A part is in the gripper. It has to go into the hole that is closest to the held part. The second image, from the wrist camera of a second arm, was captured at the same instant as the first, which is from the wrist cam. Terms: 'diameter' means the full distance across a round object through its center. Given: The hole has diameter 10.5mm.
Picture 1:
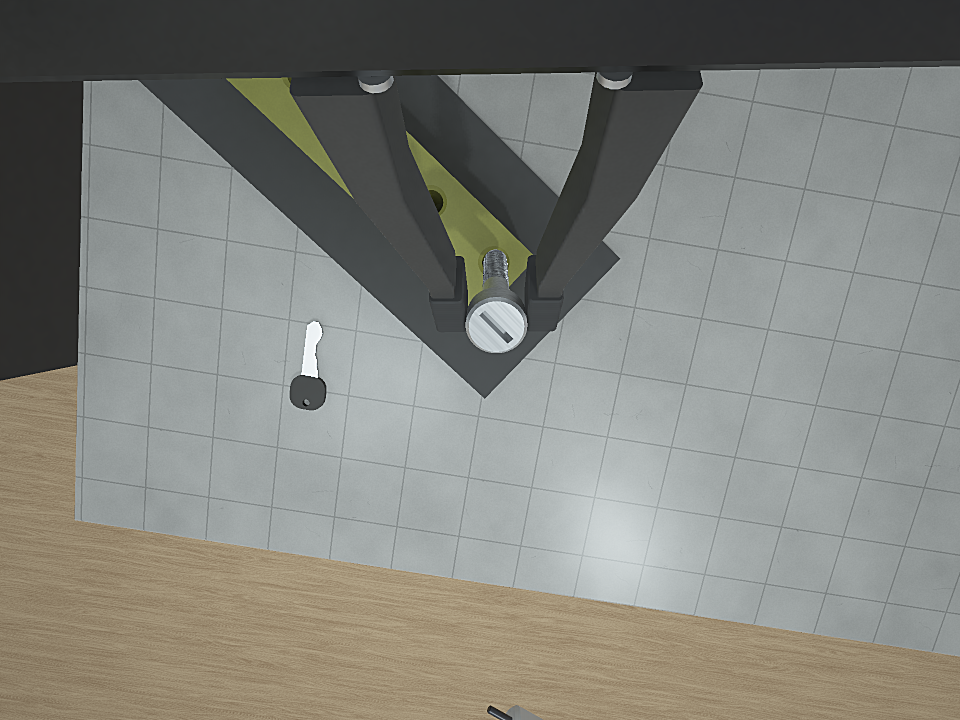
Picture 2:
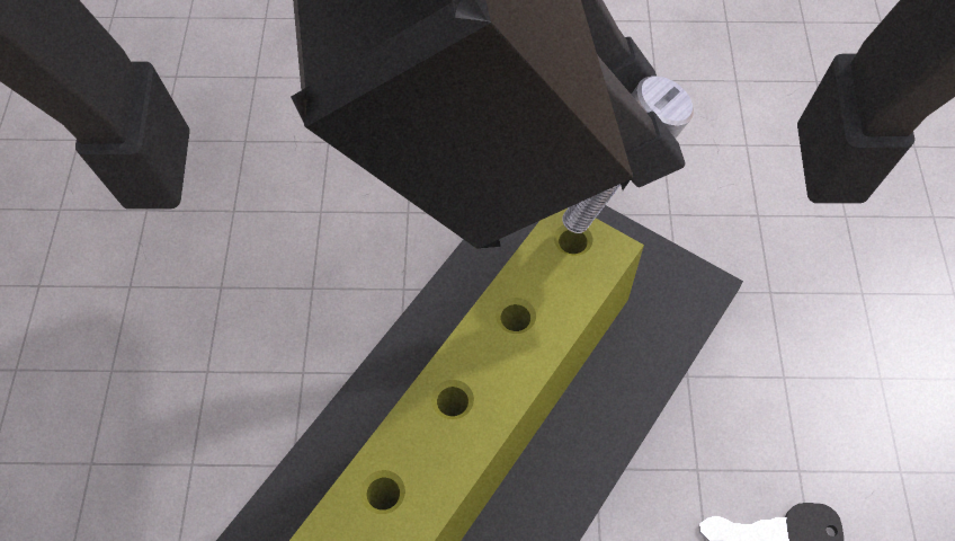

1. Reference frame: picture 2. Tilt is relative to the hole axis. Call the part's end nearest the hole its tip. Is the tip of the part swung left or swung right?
It's swung left.
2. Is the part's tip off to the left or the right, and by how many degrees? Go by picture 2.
The left, 19°
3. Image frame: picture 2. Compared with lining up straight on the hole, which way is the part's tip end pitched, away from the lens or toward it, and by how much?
Toward the lens, 7°
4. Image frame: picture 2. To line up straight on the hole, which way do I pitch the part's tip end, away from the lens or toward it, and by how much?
Away from the lens, 7°
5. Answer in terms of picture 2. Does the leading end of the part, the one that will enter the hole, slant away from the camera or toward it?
toward
